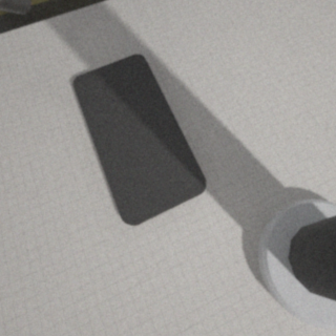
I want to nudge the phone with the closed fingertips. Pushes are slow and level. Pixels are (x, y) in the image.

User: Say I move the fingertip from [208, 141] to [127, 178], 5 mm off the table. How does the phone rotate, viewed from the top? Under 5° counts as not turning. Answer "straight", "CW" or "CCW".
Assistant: CW
